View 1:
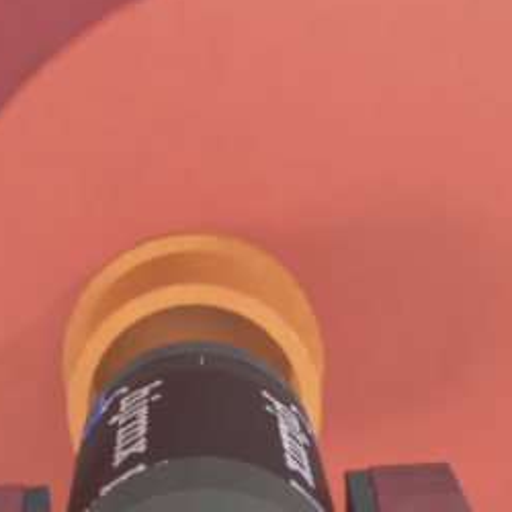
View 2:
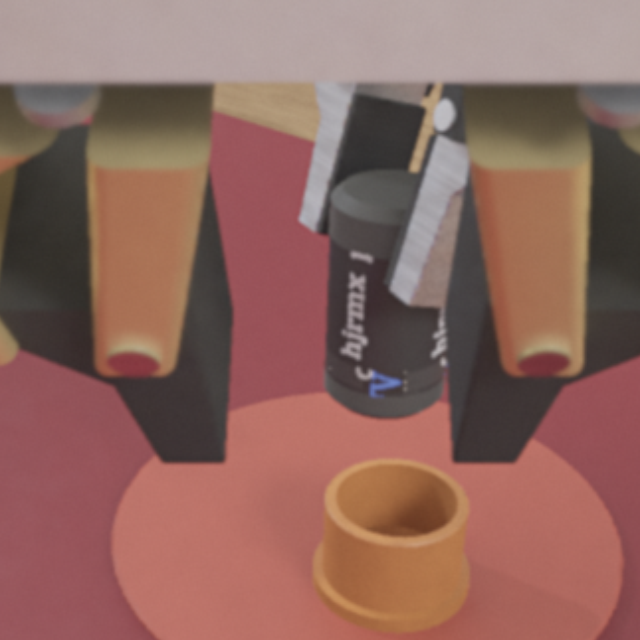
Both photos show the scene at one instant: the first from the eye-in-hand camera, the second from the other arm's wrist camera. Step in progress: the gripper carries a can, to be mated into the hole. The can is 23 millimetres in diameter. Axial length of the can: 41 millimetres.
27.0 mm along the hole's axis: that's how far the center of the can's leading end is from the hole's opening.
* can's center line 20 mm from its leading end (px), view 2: (389, 300)
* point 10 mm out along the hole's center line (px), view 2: (400, 459)
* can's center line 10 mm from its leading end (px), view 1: (198, 488)
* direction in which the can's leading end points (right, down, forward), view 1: [0.02, -0.06, 1.00]
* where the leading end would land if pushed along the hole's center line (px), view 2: (375, 505)
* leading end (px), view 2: (383, 393)
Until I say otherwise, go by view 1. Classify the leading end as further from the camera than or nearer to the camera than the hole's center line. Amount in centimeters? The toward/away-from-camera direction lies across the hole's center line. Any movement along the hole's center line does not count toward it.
nearer, 0.52 cm
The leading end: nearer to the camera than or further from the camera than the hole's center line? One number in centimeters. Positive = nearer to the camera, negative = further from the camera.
0.52
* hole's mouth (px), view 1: (194, 410)
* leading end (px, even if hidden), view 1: (197, 449)
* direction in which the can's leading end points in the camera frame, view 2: [-0.04, 0.85, 0.52]
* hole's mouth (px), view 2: (396, 499)
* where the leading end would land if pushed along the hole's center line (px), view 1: (193, 367)
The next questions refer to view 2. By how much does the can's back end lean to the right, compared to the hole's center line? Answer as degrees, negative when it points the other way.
0
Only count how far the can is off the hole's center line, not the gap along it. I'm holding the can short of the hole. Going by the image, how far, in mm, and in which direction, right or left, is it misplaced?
4.4 mm, left
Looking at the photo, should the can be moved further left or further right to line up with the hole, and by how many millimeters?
Further right, 4.4 mm
